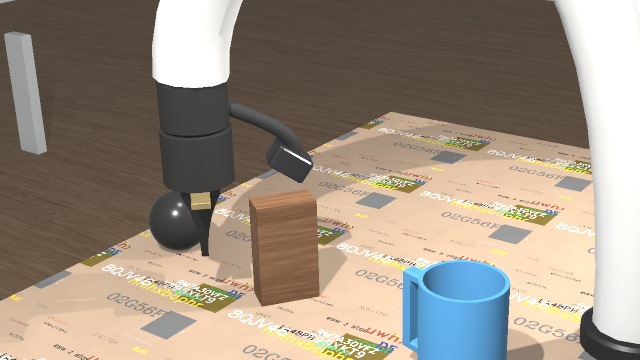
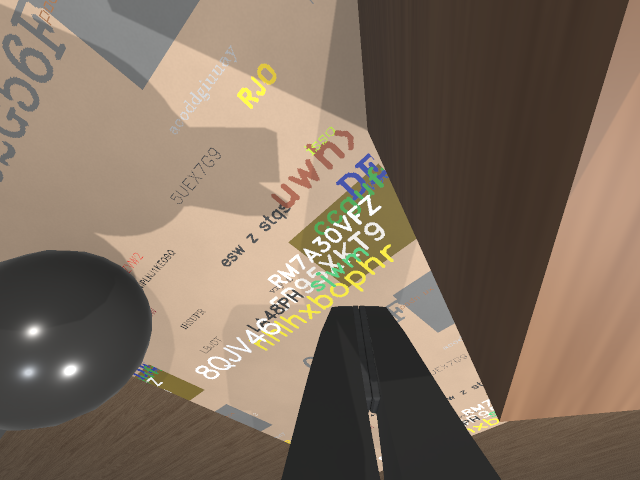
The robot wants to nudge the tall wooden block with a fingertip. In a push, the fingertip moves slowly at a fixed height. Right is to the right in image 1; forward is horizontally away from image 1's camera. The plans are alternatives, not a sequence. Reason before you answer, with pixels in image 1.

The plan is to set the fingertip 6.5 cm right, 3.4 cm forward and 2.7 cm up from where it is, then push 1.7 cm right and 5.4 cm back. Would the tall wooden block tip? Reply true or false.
Center of mass: (284, 247)
Path: (272, 212) to (287, 234)
The push is 7.2 cm up, and the edge of the base is 1.5 cm past the center of mass.
Tipping takes table friction over about 0.2, and most tables have more.
Answer: true

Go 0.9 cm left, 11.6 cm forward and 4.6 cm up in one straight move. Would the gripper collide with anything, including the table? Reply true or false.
Path of the gripper's tip: (205, 253) to (205, 166)
Height above the table: 4.5 cm to 9.2 cm
Nothing is in the way.
Answer: false

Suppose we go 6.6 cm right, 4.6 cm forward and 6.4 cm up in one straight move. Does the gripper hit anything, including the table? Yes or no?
Path of the gripper's tip: (205, 253) to (272, 172)
Height above the table: 4.5 cm to 11.0 cm
Nothing is in the way.
Answer: No
